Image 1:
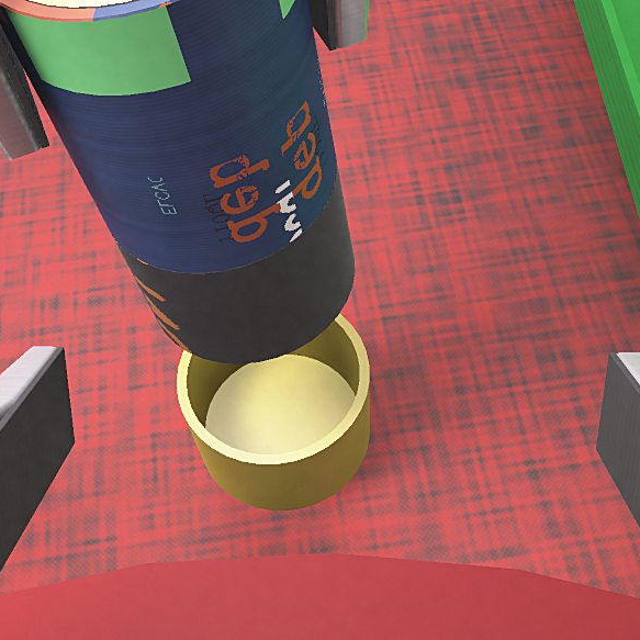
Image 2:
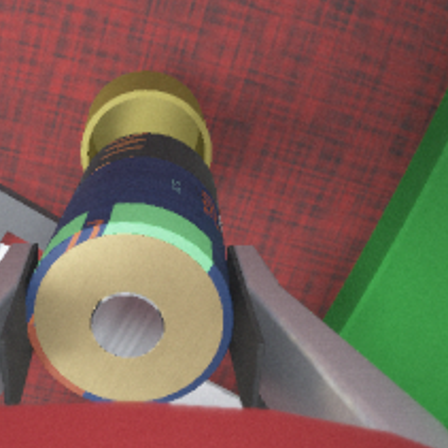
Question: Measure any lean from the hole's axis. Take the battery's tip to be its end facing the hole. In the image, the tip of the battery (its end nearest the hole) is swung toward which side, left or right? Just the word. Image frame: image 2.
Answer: right

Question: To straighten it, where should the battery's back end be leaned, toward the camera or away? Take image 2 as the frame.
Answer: It should be leaned away from the camera.

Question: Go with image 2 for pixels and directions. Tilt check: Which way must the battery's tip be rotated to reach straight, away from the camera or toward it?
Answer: The tip must be rotated 5° toward the camera.
